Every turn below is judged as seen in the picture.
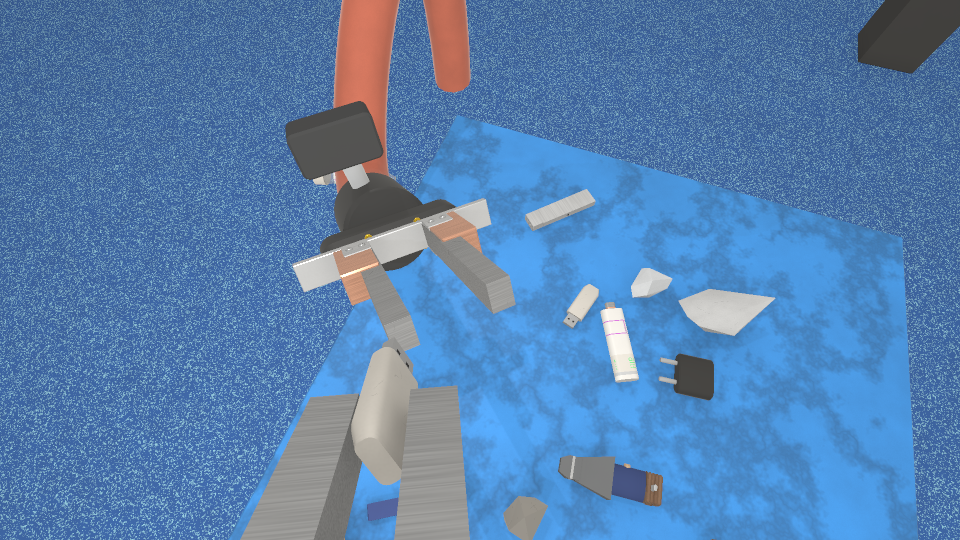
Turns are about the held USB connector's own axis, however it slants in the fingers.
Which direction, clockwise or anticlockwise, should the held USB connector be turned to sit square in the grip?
Clockwise
